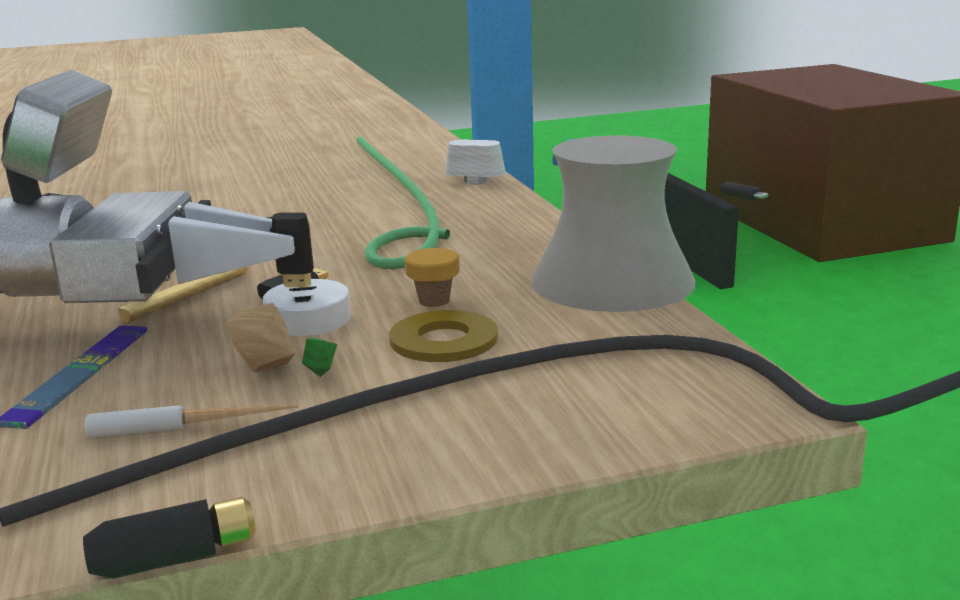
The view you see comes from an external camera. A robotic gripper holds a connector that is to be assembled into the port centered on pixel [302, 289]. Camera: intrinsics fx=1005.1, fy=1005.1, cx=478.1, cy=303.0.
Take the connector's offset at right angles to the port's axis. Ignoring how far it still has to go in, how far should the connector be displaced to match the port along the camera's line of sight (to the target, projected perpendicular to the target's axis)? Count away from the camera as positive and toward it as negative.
+8.4 mm
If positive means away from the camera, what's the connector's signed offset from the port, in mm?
-8.4 mm
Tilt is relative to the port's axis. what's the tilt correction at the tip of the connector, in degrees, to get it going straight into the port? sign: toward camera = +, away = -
+6°
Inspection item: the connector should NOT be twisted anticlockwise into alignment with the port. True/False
False
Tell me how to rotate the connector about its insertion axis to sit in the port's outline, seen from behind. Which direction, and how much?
Counterclockwise, 11 degrees
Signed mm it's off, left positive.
2.6 mm
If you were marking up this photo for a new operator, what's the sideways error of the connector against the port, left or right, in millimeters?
Left, 2.6 mm
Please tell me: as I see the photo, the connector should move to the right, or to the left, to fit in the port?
To the right
